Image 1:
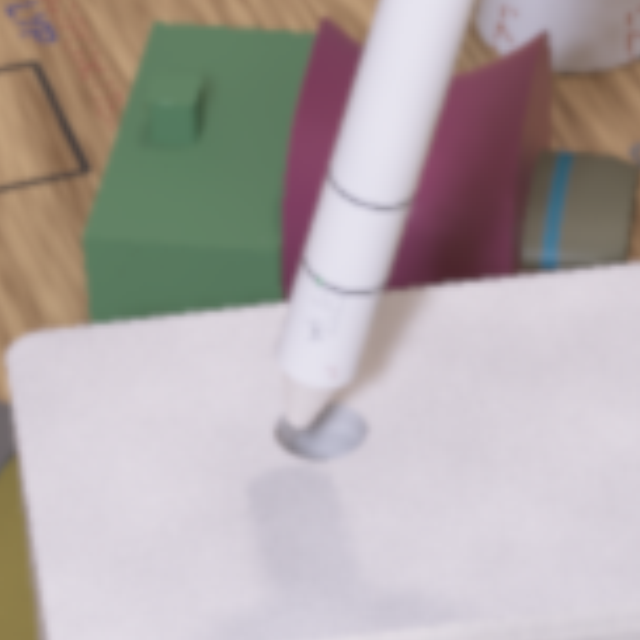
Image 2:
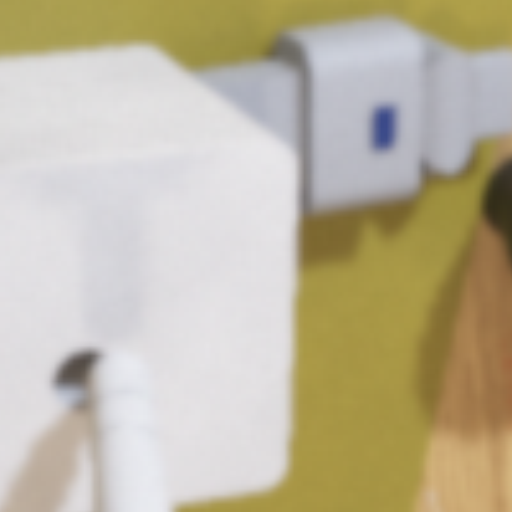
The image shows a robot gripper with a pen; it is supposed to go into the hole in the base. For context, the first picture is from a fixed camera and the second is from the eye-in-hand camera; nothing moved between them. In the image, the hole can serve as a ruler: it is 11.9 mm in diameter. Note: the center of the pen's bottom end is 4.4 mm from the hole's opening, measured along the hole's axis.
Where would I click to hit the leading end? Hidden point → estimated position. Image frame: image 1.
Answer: (292, 438)
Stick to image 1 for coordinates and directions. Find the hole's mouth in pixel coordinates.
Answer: (321, 430)
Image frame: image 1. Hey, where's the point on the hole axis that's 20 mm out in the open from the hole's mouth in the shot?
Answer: (315, 304)
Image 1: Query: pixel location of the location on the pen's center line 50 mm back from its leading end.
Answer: (390, 119)
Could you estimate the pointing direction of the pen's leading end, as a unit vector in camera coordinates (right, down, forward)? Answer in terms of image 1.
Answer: [-0.27, 0.69, 0.67]
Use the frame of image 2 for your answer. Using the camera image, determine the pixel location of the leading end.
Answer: (116, 354)
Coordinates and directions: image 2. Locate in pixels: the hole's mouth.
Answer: (85, 380)
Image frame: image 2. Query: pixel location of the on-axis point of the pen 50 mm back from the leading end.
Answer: (129, 484)
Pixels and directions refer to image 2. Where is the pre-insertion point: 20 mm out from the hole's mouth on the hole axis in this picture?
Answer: (120, 431)
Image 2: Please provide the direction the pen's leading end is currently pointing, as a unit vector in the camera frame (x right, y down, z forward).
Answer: [0.03, -0.34, 0.94]
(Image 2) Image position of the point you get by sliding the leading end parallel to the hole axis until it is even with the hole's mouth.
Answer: (109, 344)
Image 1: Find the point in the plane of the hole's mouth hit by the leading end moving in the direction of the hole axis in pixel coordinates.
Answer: (294, 465)
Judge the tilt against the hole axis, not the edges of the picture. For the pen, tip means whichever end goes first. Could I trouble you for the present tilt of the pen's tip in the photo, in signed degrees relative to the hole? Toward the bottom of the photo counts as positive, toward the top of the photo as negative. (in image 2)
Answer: +3°
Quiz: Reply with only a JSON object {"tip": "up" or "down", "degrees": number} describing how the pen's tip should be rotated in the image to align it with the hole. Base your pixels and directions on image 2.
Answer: {"tip": "up", "degrees": 3}
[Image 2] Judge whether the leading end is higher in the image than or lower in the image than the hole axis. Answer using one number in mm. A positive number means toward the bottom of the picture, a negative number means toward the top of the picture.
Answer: -6
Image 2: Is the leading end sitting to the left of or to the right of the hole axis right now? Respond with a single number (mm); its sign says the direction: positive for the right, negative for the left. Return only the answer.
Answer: 4
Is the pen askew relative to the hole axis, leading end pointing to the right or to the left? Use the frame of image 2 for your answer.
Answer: right
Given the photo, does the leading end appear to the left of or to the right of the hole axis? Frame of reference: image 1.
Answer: left
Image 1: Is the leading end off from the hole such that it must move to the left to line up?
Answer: no
